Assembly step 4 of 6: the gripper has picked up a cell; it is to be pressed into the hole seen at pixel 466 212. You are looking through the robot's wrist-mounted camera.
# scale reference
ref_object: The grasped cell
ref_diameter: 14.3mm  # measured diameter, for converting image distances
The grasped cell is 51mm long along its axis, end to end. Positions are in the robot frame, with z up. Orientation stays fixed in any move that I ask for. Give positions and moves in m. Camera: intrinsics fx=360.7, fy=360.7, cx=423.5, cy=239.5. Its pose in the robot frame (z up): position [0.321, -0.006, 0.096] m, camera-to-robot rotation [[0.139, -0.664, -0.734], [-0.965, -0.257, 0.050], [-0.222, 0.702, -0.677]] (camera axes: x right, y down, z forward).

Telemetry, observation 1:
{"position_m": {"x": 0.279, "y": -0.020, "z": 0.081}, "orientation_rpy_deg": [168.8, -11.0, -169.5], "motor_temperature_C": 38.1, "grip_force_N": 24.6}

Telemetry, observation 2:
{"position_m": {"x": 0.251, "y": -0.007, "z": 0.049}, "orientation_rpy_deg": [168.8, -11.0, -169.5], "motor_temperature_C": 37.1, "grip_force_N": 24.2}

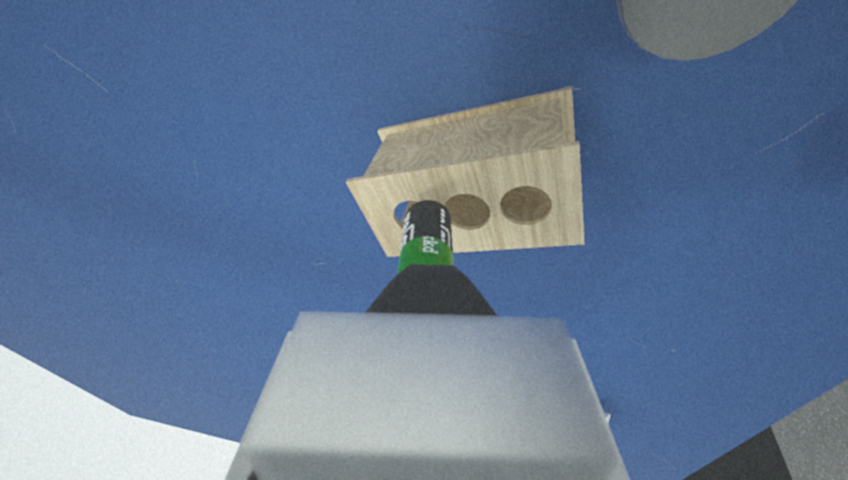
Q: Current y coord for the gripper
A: -0.007 m
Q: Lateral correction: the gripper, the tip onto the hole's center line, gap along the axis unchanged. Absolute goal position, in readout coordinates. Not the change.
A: {"x": 0.253, "y": -0.018, "z": 0.049}
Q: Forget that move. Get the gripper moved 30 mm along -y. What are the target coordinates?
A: {"x": 0.251, "y": -0.037, "z": 0.049}
